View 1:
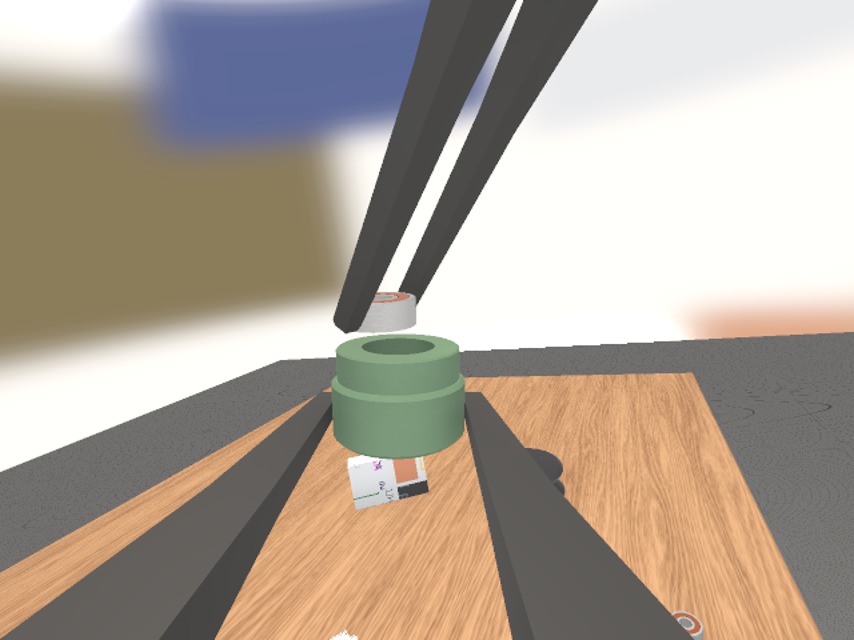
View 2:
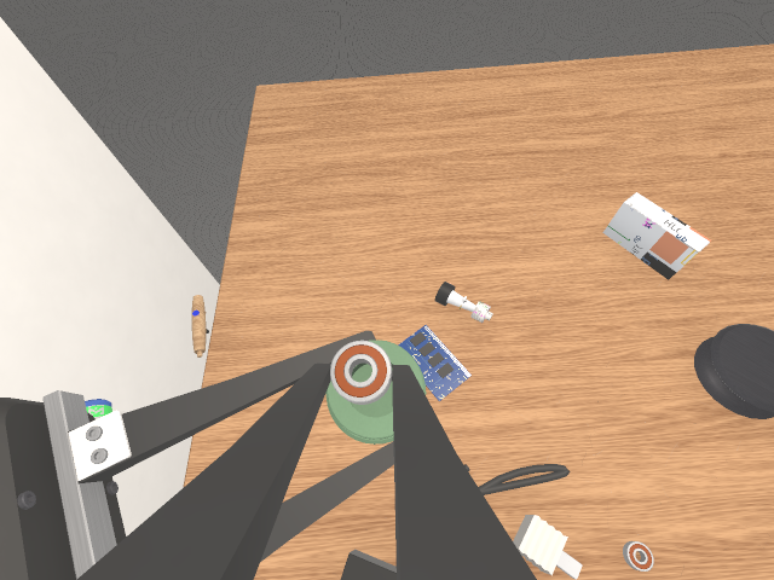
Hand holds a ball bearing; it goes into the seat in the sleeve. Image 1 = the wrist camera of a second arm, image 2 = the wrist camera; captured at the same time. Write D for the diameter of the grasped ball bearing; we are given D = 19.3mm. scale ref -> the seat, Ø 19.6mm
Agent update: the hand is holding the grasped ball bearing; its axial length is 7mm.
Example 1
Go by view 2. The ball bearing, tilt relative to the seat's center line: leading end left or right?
Right
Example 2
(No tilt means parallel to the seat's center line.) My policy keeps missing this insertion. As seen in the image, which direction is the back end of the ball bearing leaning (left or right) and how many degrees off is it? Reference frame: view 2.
Left, 3 degrees
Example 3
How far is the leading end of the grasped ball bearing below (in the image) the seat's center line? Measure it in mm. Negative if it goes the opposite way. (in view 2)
-3
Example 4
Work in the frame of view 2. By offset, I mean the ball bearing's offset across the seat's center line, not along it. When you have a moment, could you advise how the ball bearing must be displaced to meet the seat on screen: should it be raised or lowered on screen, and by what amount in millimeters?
Lowered, 3 mm
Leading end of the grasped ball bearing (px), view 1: (379, 324)
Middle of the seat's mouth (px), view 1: (398, 345)
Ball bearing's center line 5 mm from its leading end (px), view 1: (378, 305)
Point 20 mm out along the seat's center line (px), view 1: (397, 271)
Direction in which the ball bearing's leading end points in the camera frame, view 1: [0.02, 0.98, 0.21]
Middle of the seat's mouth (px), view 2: (375, 387)
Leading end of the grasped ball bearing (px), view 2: (363, 374)
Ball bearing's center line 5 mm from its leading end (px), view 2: (361, 371)
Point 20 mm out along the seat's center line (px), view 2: (374, 377)
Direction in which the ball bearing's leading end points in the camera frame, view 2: [0.04, 0.37, 0.93]
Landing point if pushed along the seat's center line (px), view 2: (363, 377)
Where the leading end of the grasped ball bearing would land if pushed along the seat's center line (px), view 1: (380, 347)
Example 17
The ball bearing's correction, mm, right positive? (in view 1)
5 mm
